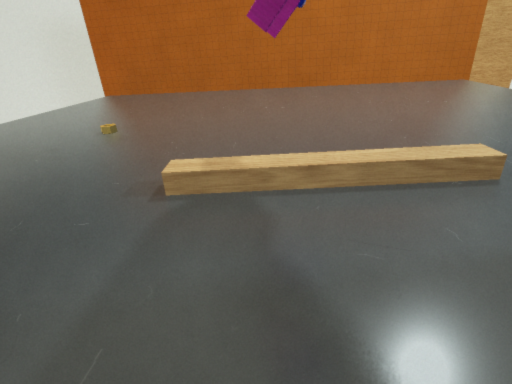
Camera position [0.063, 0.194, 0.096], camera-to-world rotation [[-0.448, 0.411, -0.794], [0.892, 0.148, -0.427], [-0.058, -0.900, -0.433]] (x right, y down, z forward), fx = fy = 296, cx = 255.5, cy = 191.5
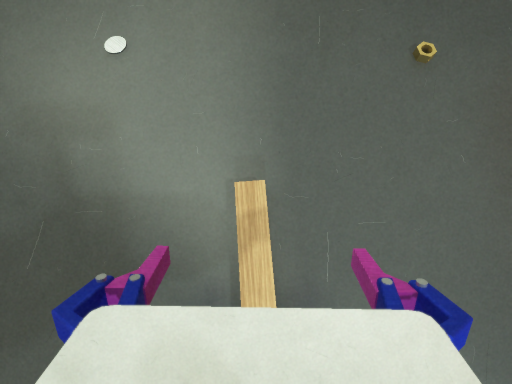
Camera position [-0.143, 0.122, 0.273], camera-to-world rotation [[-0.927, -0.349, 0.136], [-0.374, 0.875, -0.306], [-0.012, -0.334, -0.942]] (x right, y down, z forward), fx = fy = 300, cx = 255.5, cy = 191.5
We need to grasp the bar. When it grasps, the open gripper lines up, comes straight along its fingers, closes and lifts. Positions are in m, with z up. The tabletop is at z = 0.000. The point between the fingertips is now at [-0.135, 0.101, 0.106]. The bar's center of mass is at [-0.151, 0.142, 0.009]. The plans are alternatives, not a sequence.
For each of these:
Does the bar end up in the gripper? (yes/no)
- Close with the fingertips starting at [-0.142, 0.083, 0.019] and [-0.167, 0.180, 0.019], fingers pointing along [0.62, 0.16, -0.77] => no
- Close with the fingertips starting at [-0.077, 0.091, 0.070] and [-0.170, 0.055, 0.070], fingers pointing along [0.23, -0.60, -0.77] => no
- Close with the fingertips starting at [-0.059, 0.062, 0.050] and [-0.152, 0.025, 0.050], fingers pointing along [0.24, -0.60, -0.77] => no
